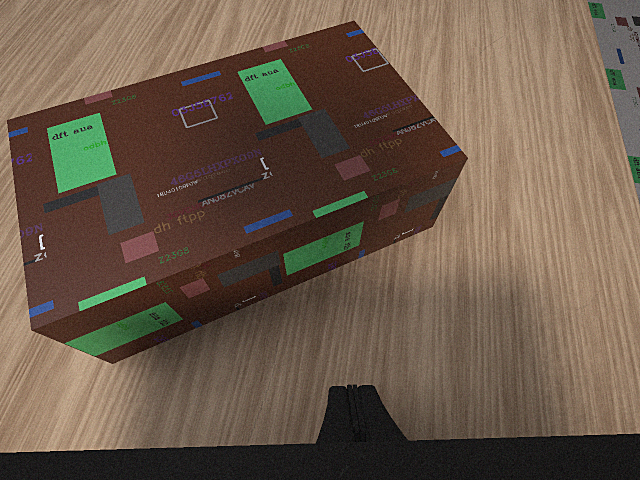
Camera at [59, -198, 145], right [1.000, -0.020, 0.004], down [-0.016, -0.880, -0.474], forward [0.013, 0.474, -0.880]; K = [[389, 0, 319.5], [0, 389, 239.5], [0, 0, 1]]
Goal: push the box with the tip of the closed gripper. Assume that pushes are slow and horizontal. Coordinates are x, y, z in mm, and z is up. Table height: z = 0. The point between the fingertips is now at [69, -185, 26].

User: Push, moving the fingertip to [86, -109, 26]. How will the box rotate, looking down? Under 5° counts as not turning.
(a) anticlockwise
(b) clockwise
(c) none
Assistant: a

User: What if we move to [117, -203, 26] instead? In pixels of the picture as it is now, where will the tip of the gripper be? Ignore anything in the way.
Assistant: [536, 466]

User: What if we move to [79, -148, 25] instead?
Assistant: [374, 278]

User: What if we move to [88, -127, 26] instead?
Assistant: [394, 221]

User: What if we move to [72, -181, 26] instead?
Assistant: [362, 382]

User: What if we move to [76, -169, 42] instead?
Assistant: [378, 324]
